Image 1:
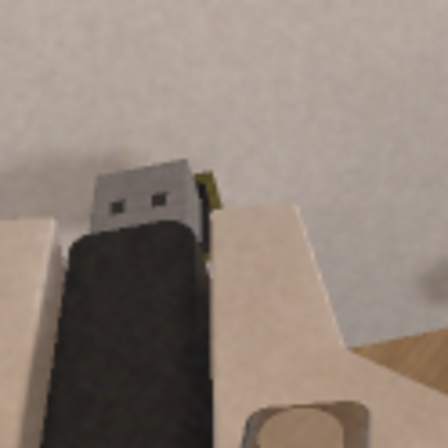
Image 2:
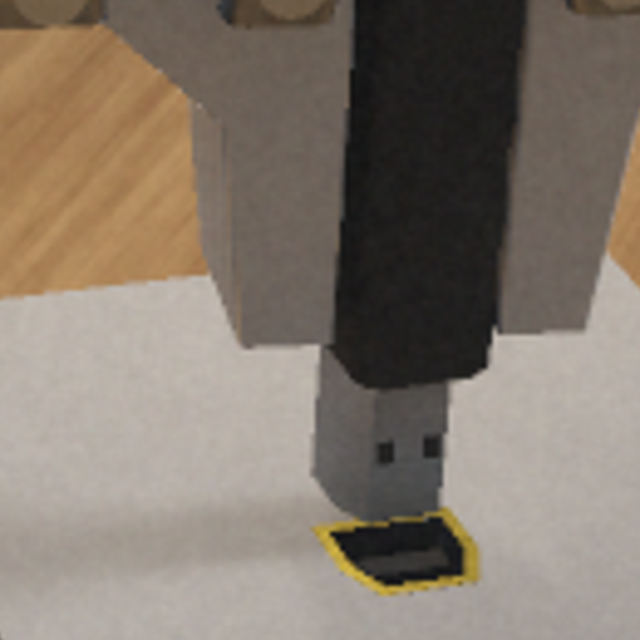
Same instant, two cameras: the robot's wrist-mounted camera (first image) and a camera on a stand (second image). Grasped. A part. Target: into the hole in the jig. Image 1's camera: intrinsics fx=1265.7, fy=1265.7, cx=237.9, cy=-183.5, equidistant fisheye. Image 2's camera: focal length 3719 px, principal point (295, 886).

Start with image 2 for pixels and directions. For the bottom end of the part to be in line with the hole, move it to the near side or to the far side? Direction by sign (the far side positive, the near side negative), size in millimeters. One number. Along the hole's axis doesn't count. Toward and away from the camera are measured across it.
-4
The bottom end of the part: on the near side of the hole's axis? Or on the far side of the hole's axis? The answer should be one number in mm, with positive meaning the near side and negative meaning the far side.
-4
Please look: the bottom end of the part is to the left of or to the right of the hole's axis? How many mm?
left, 2 mm
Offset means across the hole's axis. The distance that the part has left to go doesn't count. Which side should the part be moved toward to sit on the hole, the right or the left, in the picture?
right
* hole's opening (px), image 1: (167, 225)
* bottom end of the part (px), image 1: (152, 199)
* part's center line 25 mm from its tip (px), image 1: (141, 398)
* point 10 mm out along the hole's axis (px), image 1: (164, 294)
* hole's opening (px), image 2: (405, 552)
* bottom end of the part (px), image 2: (382, 494)
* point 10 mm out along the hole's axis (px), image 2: (415, 428)
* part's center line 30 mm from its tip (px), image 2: (414, 100)
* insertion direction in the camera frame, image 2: [-0.06, 0.80, 0.60]
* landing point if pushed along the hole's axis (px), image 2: (380, 520)
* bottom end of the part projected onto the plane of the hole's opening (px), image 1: (153, 185)
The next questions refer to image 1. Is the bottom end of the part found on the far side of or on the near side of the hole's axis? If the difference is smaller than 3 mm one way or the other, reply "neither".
near side
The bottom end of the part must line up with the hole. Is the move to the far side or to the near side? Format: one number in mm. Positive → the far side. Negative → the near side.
4
